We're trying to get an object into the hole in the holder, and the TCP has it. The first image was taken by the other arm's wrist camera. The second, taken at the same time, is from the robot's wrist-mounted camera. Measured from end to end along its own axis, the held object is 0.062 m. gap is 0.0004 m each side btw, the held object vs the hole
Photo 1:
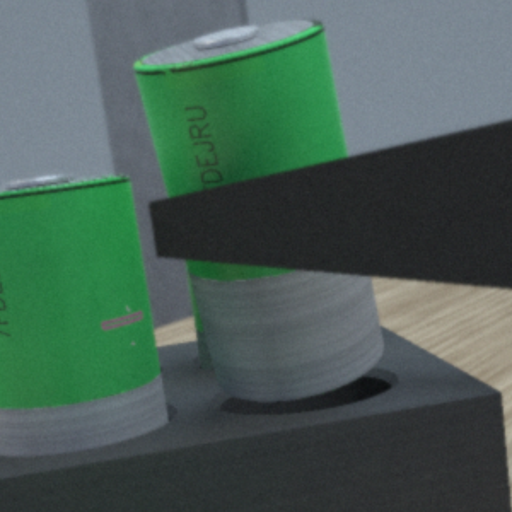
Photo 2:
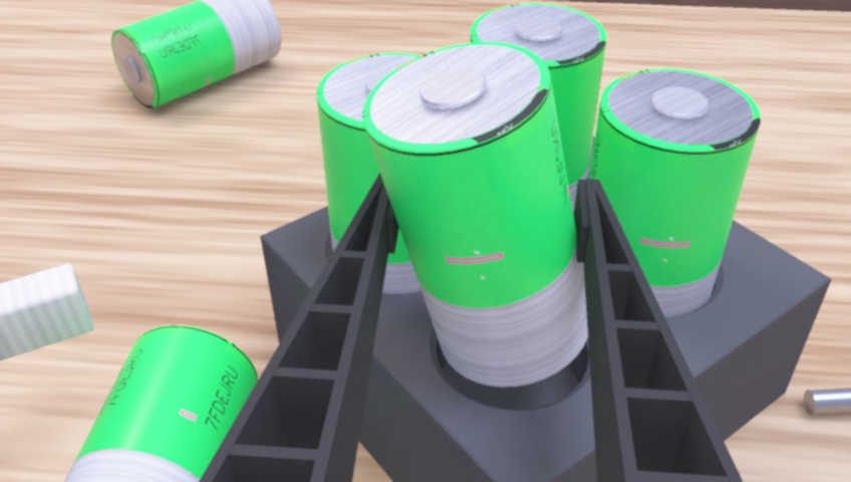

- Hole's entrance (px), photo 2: (512, 344)
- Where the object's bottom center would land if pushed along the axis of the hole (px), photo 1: (303, 388)
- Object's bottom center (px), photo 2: (514, 327)
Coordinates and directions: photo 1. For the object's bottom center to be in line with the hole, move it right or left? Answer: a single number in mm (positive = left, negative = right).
0
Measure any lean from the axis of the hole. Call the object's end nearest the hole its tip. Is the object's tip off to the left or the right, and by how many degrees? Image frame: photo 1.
The right, 5°
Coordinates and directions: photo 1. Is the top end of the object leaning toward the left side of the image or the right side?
Left side
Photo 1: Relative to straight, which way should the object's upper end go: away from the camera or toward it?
Its upper end should go away from the camera.
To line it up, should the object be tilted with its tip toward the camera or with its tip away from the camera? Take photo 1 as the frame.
Tilt it 12° with its tip toward the camera.
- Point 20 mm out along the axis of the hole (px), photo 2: (517, 277)
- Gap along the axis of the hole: 5 mm
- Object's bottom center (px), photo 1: (300, 362)
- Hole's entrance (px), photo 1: (304, 388)
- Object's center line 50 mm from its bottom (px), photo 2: (466, 142)
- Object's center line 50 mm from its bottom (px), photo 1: (242, 106)
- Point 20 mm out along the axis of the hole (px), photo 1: (291, 287)
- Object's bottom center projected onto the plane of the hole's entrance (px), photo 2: (512, 343)
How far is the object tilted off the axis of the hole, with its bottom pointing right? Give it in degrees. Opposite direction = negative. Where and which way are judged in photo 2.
13
